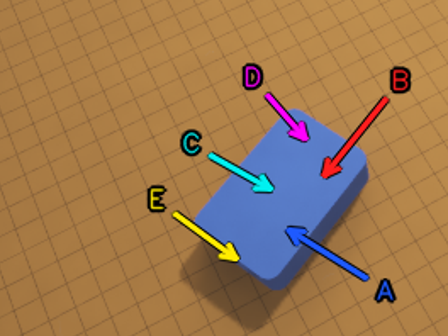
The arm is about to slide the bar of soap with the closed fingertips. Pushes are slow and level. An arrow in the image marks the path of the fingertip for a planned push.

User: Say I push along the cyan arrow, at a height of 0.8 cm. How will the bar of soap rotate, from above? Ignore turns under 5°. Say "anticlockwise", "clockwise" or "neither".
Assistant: neither
